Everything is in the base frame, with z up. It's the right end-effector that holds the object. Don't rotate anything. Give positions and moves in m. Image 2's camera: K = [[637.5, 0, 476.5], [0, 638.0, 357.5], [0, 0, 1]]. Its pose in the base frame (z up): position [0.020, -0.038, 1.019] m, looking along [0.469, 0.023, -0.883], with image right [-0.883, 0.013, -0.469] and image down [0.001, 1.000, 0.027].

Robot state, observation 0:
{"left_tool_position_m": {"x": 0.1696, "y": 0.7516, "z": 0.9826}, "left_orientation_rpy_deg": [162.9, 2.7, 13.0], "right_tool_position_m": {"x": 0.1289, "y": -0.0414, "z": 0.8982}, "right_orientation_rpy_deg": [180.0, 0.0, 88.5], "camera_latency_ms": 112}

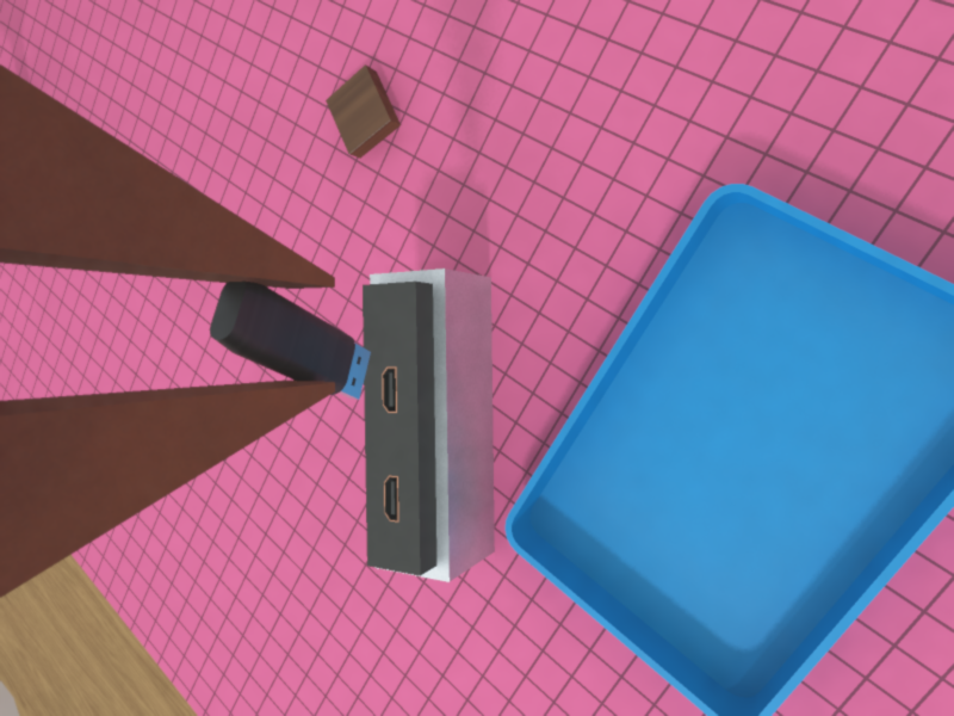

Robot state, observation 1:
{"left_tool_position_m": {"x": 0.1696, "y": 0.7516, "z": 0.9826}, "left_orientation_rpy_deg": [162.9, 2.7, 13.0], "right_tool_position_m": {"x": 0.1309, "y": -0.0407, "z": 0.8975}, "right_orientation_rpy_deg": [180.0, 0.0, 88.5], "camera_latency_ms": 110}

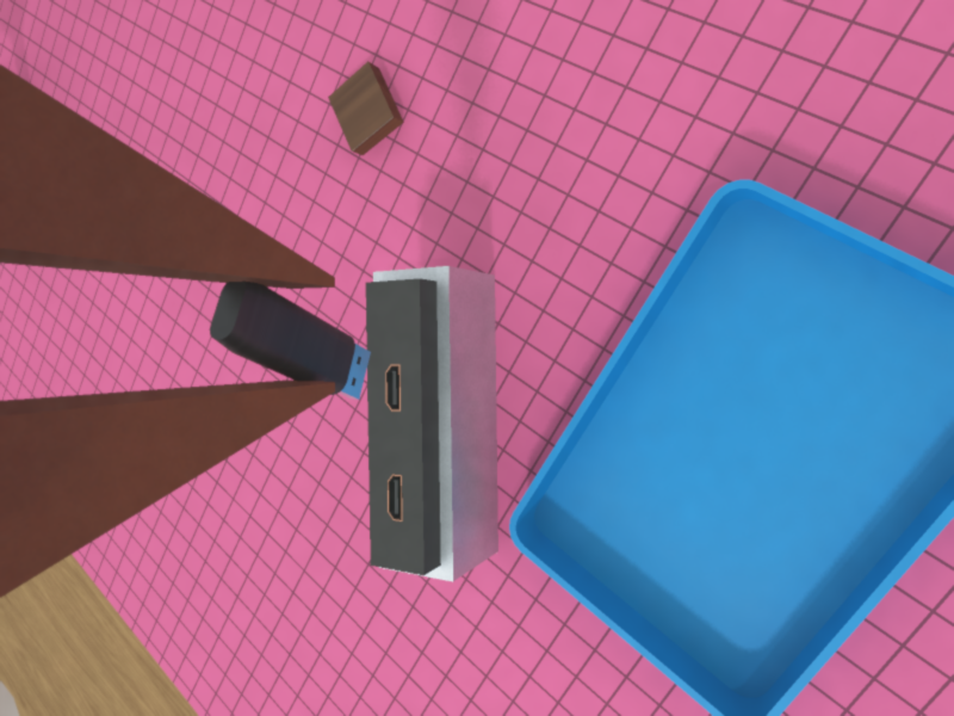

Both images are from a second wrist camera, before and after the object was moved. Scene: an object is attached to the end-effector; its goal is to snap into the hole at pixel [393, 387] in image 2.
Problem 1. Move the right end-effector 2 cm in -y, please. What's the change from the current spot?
{"x": 0.0000, "y": -0.0200, "z": 0.0000}
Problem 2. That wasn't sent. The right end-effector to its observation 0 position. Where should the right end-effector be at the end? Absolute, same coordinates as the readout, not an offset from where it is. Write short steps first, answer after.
Now at {"x": 0.1309, "y": -0.0407, "z": 0.8975}
Move by {"x": -0.0020, "y": -0.0007, "z": 0.0007}
x: 0.1309 - 0.0020 = 0.1289
y: -0.0407 - 0.0007 = -0.0414
z: 0.8975 + 0.0007 = 0.8982
So: {"x": 0.1289, "y": -0.0414, "z": 0.8982}
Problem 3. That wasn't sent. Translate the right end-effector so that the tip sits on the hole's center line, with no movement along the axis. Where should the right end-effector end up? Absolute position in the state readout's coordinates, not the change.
{"x": 0.1419, "y": -0.0349, "z": 0.8975}
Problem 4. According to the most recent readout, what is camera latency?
110 ms
